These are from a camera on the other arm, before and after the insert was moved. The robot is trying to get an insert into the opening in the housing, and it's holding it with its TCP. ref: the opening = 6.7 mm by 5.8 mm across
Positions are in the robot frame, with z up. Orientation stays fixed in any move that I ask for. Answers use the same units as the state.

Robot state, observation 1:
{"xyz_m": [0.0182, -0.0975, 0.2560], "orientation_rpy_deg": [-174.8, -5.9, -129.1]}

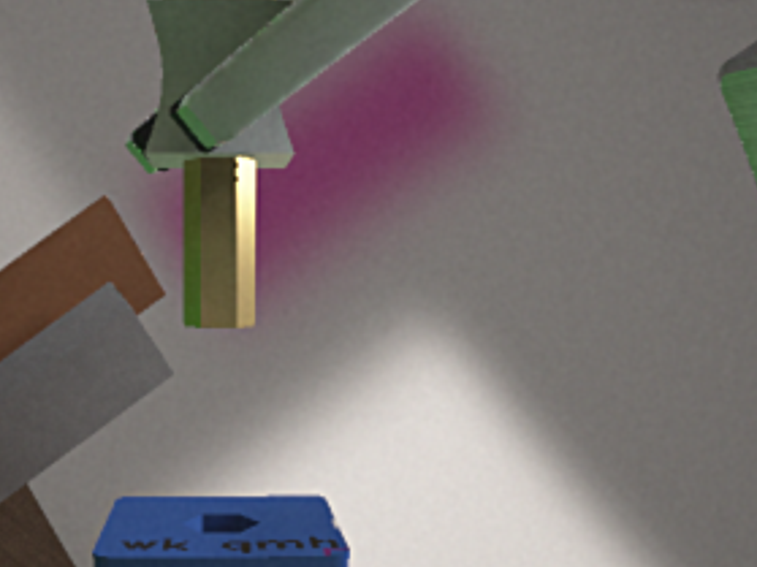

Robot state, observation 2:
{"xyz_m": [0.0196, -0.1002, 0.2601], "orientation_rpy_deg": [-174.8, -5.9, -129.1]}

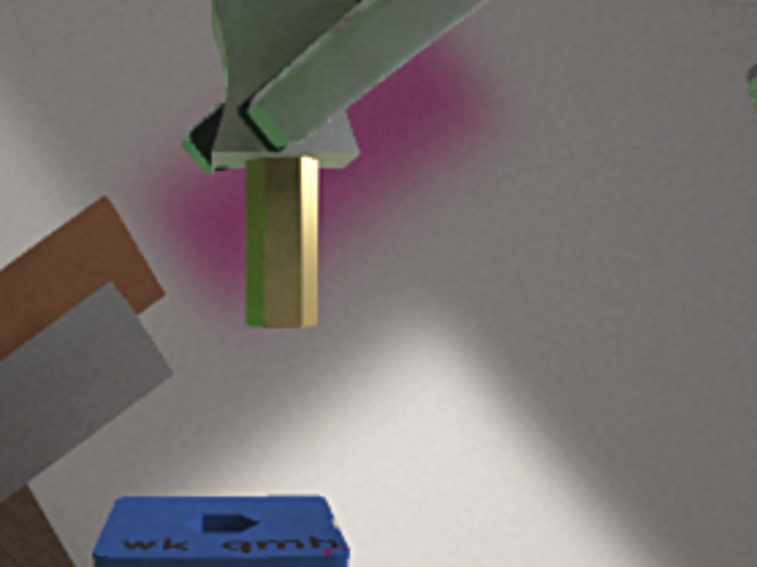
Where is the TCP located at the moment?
[0.0196, -0.1002, 0.2601]

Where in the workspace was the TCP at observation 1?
[0.0182, -0.0975, 0.2560]
